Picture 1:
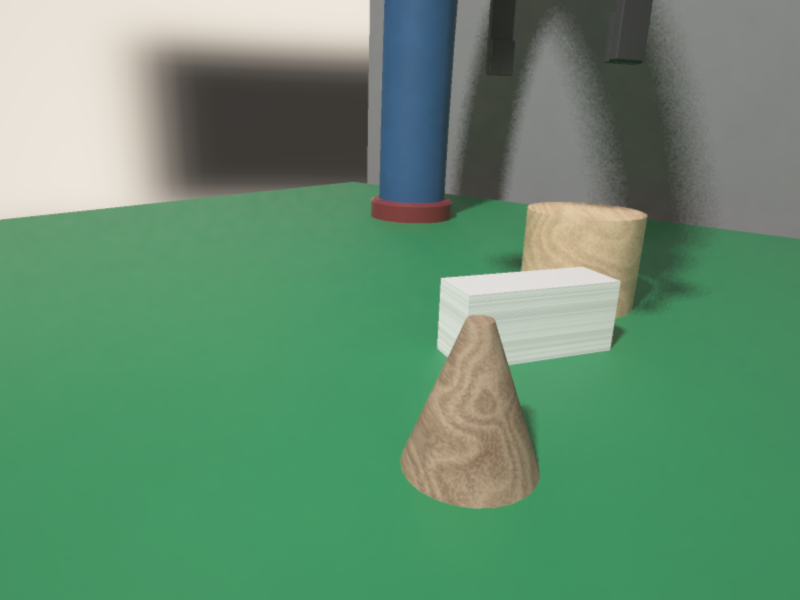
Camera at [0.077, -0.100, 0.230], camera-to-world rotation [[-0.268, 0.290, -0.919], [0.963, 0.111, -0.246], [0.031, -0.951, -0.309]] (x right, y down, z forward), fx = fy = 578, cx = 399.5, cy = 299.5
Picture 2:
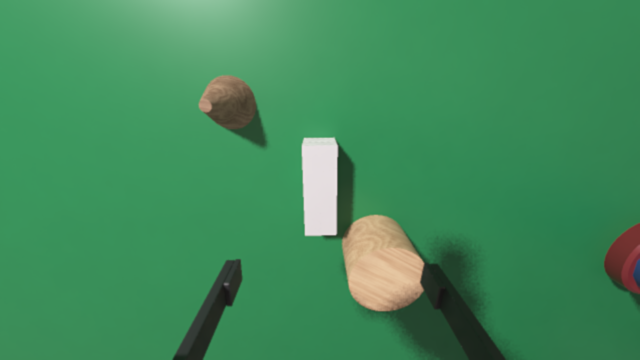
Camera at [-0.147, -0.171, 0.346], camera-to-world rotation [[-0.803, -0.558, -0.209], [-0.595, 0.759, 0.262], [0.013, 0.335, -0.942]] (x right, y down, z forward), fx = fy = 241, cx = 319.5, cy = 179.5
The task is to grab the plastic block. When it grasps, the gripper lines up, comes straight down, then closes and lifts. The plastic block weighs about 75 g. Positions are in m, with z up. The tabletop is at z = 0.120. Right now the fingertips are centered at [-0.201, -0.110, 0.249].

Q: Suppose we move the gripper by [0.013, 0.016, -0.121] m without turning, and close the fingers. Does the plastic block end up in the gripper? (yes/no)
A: yes

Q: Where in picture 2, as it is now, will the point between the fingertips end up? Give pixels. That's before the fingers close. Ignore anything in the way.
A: [303, 189]

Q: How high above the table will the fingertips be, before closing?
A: 0.008 m

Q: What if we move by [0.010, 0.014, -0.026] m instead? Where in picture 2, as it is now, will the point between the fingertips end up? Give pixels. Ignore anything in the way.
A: [301, 247]

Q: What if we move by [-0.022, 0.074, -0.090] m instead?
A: [297, 267]

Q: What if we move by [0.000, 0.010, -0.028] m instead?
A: [319, 249]

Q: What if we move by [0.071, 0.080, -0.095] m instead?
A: [206, 218]
